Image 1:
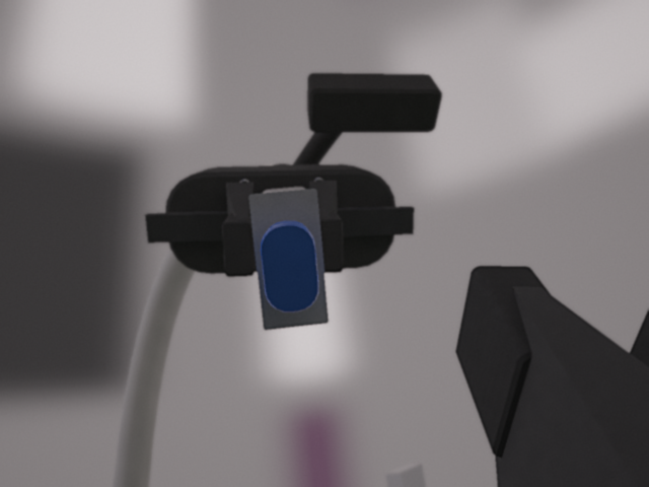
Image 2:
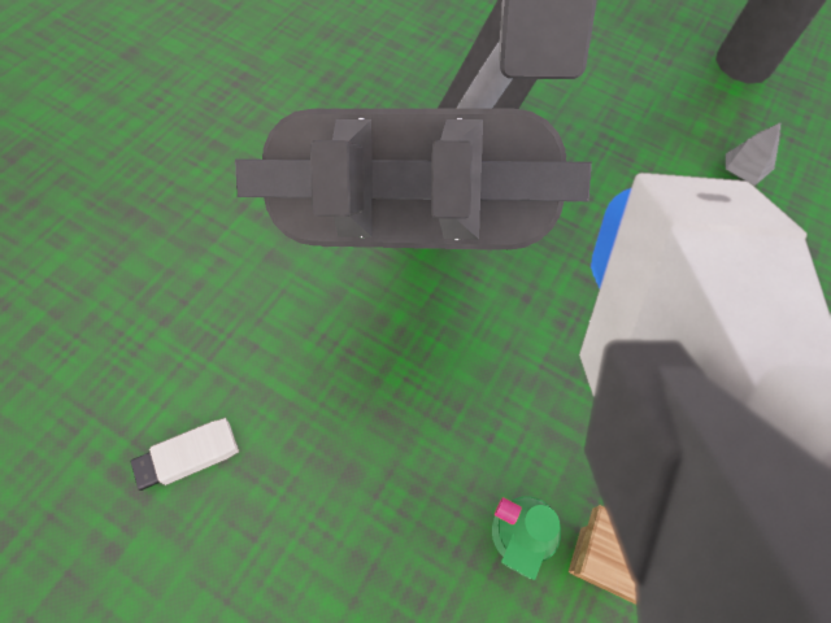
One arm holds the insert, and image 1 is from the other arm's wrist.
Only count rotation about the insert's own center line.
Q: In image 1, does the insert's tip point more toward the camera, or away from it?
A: toward
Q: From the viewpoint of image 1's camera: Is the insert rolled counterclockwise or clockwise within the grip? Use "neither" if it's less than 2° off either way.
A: counterclockwise
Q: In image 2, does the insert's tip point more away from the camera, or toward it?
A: away
